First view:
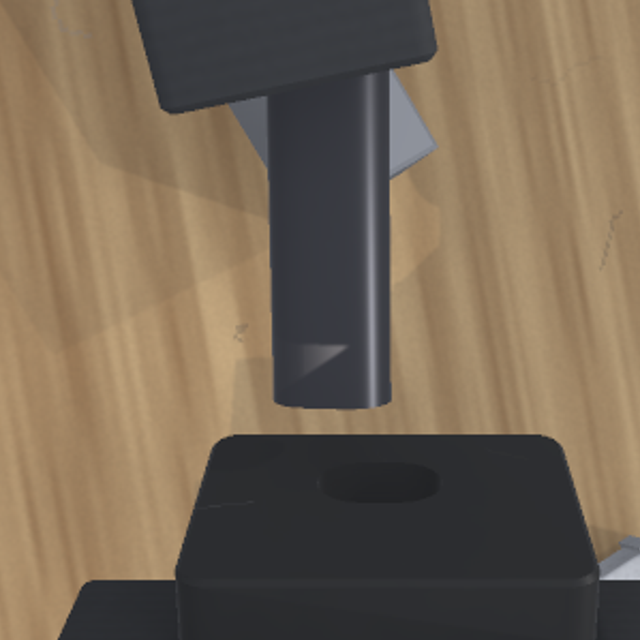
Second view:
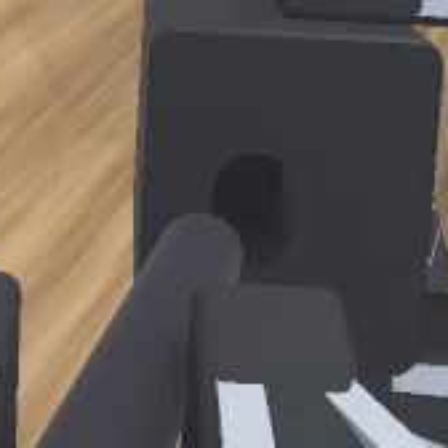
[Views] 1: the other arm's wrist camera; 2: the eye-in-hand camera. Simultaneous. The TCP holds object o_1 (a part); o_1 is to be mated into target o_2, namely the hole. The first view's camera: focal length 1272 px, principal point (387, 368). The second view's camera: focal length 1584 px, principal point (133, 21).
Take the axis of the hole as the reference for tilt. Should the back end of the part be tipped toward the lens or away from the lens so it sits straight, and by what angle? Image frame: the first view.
Toward the lens, 10°
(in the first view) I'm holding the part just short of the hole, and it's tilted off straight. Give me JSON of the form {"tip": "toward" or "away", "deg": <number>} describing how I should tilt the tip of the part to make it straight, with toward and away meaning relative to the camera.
{"tip": "away", "deg": 10}
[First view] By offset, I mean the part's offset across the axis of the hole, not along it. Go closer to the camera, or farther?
Closer.
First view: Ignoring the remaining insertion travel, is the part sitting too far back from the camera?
Yes.
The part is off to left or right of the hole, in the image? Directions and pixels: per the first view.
Left
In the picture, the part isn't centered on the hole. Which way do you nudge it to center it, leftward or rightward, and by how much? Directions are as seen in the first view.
Rightward, 3 mm
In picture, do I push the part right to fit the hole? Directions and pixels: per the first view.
Yes
